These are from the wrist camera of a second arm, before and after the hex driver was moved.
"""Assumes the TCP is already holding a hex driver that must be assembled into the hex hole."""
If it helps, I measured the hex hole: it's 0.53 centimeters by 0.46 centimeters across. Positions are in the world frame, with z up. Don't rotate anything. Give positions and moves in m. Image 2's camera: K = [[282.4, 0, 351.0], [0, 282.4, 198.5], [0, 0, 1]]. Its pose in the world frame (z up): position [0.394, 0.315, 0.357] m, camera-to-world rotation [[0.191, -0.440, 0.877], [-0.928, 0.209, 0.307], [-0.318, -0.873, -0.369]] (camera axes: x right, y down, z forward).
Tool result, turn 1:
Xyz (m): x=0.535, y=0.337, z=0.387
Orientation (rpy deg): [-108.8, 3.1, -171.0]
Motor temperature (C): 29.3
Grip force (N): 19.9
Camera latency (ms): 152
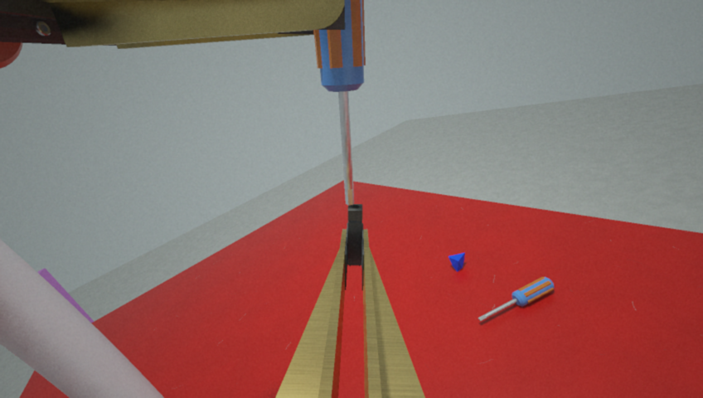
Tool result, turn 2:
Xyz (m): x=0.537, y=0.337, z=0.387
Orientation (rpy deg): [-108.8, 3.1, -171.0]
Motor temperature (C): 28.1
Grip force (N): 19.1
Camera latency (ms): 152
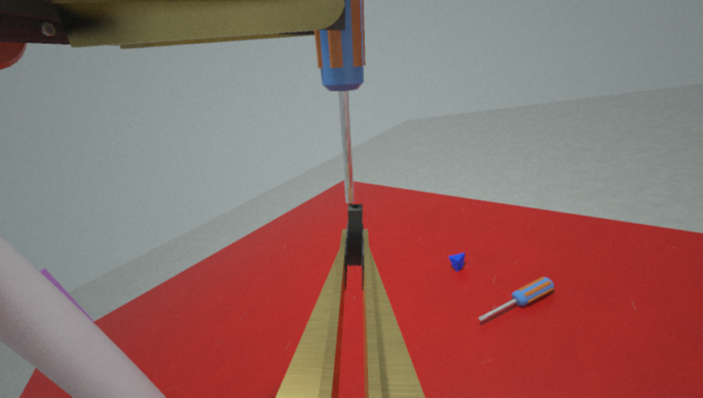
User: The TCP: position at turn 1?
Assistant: x=0.535, y=0.337, z=0.387
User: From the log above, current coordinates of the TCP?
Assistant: x=0.537, y=0.337, z=0.387
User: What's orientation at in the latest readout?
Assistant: [-108.8, 3.1, -171.0]
